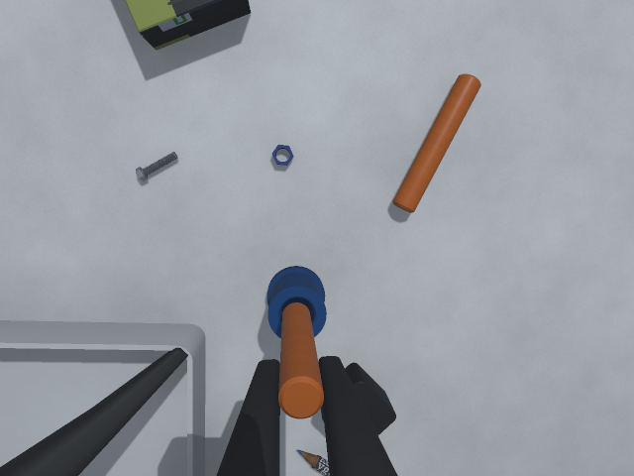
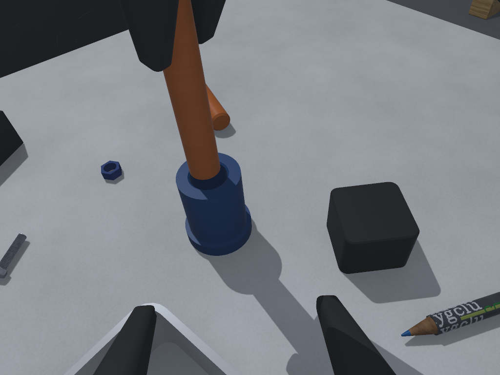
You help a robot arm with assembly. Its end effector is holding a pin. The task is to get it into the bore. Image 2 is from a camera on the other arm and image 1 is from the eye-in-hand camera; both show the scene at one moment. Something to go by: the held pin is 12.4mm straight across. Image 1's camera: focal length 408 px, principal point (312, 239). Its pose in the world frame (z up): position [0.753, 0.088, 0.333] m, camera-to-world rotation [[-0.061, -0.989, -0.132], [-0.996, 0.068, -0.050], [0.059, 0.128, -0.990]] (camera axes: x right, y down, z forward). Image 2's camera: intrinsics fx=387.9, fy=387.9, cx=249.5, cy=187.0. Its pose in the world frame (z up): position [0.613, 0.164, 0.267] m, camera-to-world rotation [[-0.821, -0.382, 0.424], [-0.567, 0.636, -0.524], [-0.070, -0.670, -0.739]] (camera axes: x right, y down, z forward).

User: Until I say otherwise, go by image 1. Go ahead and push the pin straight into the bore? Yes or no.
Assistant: Yes. It's lined up and straight, so guide it straight in.
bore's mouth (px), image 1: (297, 314)
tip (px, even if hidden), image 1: (296, 315)
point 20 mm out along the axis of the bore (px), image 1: (298, 330)
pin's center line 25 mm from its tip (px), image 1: (297, 335)
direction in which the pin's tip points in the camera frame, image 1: [-0.06, -0.13, 0.99]
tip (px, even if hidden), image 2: (205, 170)
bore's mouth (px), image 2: (208, 174)
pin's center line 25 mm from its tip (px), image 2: (194, 120)
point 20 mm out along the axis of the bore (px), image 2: (200, 136)
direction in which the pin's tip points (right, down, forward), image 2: [0.07, 0.67, 0.74]
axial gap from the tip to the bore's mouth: 2.4 mm
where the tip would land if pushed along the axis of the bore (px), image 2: (206, 174)
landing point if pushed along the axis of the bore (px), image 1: (296, 313)
